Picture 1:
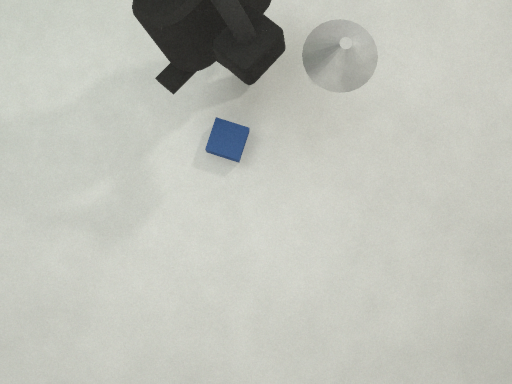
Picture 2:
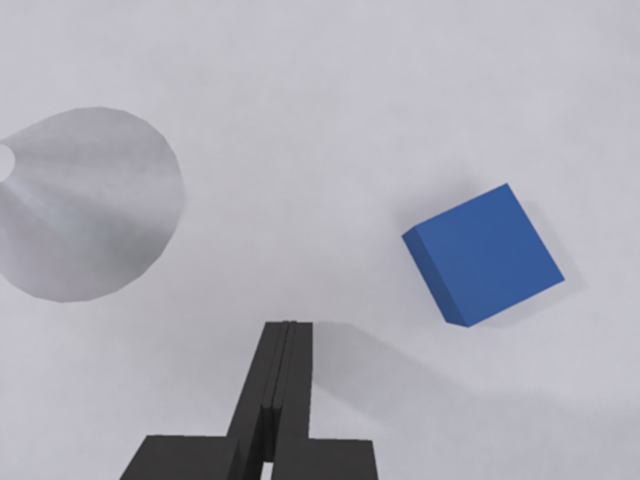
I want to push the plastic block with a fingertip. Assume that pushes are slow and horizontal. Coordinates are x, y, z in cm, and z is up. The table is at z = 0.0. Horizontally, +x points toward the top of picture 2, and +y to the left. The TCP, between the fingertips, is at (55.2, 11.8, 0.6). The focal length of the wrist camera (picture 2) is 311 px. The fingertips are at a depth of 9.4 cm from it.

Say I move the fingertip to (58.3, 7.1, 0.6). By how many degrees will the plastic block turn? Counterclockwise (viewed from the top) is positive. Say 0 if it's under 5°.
-26

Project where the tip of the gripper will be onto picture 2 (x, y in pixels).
(437, 241)

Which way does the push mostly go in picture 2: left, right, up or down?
right

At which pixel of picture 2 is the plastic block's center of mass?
(475, 255)
